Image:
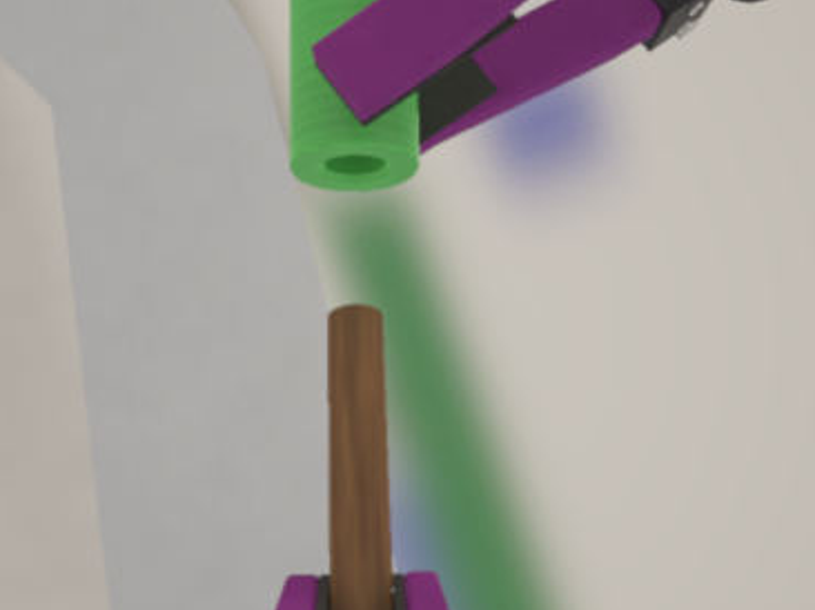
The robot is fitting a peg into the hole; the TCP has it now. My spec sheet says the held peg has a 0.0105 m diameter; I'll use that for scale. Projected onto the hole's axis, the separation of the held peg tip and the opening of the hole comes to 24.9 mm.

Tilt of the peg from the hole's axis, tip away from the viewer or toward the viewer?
Away
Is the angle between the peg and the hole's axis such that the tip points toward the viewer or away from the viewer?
Away
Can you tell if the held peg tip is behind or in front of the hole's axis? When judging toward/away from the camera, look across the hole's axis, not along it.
Behind
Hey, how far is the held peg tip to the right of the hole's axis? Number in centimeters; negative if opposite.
-0.04
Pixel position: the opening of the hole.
[354, 169]
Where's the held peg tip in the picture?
[355, 317]
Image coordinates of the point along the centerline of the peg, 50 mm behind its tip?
[361, 588]
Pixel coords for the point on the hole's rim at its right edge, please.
[385, 169]
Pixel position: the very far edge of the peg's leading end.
[355, 329]
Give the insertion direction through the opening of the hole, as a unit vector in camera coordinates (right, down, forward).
[-0.02, -0.98, 0.20]
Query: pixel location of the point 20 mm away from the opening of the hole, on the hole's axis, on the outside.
[356, 276]
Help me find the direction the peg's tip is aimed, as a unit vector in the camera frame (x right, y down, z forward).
[-0.03, -0.89, 0.45]
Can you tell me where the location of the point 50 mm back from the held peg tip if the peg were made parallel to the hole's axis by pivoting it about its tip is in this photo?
[359, 592]
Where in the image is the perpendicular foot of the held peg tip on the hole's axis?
[356, 303]
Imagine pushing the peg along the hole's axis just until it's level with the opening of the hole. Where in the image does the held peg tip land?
[352, 191]
